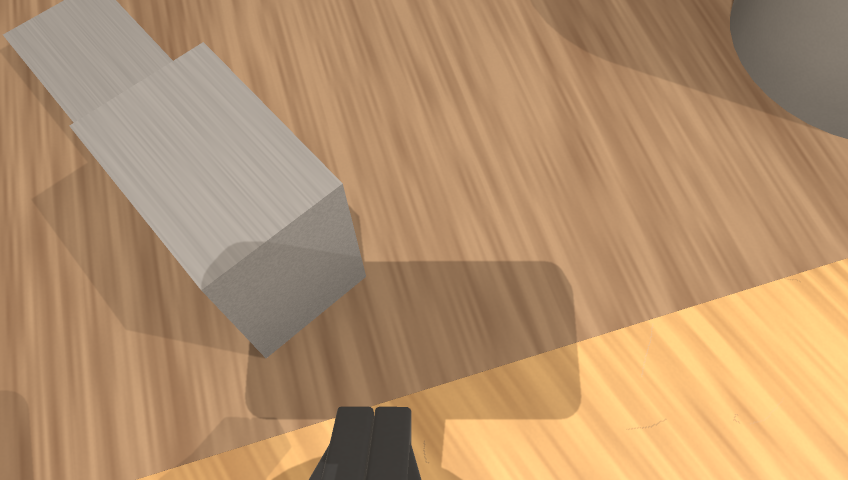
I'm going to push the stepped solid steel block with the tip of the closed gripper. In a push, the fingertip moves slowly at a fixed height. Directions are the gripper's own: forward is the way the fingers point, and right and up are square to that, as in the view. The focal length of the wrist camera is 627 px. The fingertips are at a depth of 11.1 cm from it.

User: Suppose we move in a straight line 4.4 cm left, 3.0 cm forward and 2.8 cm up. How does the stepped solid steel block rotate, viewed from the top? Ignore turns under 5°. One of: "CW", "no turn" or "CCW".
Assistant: CW
